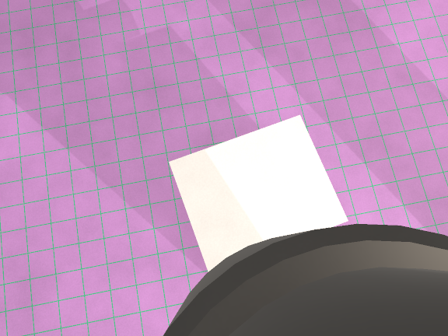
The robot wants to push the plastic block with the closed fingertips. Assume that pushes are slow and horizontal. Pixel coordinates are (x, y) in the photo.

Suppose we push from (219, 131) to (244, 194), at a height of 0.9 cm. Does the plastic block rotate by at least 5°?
No
